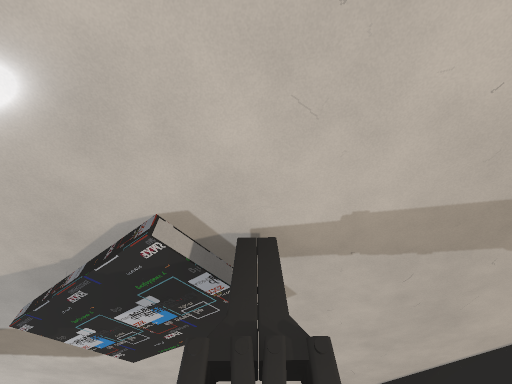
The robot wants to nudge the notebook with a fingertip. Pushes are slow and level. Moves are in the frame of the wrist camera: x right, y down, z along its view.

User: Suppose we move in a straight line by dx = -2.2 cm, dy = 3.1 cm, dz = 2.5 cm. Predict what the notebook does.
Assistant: It slides, and turns clockwise by about 10° (seen from above).

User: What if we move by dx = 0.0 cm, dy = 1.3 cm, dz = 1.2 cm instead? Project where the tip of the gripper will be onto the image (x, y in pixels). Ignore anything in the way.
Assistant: (256, 270)

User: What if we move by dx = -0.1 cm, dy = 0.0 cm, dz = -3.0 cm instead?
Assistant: (254, 272)

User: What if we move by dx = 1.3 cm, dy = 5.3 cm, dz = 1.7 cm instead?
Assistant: (279, 336)

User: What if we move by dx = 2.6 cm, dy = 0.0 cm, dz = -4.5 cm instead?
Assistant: (337, 288)
